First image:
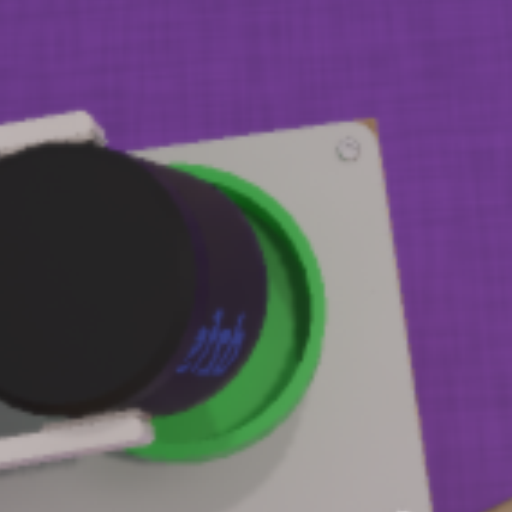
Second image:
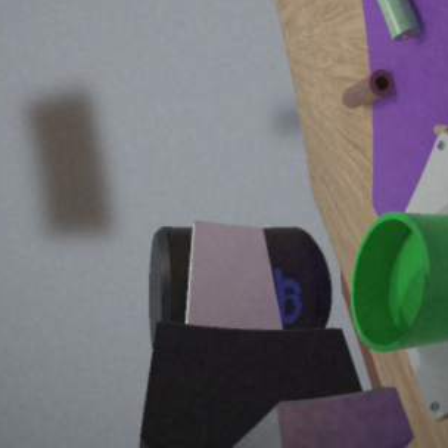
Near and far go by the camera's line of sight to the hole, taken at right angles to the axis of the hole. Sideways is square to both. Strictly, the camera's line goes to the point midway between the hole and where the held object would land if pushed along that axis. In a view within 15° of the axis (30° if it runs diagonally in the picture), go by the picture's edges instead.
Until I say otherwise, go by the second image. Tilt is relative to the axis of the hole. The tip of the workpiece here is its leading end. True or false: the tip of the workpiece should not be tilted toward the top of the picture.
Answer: True

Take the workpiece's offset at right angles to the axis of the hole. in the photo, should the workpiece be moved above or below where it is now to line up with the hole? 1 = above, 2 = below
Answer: 1

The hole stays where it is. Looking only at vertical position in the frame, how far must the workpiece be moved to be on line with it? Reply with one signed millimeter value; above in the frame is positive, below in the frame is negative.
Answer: +2.5 mm

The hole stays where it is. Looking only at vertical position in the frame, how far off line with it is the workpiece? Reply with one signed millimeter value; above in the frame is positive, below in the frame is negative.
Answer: -2.5 mm

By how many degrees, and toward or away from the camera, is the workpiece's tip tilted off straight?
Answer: 10 degrees, away from the camera.

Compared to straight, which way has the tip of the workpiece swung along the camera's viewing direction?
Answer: Away from the camera

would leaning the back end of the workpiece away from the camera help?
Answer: yes

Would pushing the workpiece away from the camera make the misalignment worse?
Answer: No

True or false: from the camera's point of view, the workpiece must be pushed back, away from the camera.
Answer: True
